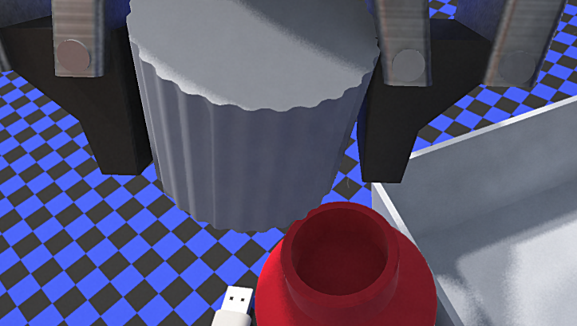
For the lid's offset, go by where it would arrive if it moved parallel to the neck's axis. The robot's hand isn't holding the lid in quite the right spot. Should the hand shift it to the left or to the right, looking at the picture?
It should shift it to the right.
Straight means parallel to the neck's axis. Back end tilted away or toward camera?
toward
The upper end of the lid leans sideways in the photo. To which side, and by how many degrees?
Right, 14°
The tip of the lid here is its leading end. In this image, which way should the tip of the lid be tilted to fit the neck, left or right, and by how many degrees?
Right, 14 degrees
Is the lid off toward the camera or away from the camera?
away from the camera
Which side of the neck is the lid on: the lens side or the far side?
the far side
